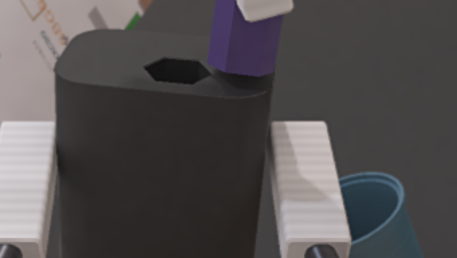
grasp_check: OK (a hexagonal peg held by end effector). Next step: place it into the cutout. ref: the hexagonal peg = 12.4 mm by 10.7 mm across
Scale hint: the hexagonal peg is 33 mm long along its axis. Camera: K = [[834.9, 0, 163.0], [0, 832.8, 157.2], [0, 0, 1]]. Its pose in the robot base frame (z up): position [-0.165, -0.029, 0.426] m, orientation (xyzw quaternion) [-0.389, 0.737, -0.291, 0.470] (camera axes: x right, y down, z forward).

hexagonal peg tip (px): (240, 67)
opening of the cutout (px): (178, 70)
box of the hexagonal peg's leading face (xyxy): [208, 60, 271, 76]
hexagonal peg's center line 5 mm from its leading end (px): (244, 41)
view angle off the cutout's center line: 66°
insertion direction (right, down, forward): [-0.04, 0.87, 0.50]
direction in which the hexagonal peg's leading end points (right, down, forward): [-0.12, 0.94, 0.32]
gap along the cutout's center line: 1 mm
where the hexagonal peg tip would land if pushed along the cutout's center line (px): (239, 74)
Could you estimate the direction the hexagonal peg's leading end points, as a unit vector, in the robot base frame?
[0.05, 0.58, -0.82]
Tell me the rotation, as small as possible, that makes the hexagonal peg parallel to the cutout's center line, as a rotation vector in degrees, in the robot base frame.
[-7, -7, -6]
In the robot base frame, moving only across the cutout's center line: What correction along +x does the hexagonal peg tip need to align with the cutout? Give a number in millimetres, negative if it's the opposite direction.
4
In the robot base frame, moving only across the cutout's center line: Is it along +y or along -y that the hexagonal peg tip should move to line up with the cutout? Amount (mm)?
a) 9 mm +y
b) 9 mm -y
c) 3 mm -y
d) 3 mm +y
a
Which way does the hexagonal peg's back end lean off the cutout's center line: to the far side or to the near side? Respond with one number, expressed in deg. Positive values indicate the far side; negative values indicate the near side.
11
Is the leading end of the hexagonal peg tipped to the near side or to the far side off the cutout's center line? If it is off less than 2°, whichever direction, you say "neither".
near side
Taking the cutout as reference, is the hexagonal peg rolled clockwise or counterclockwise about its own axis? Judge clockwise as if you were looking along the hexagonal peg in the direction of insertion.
counterclockwise
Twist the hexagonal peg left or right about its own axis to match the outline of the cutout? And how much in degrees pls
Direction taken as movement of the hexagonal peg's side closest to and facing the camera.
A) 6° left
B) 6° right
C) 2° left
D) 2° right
A
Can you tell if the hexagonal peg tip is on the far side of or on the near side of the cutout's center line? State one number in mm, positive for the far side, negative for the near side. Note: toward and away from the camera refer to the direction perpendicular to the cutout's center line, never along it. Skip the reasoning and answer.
0
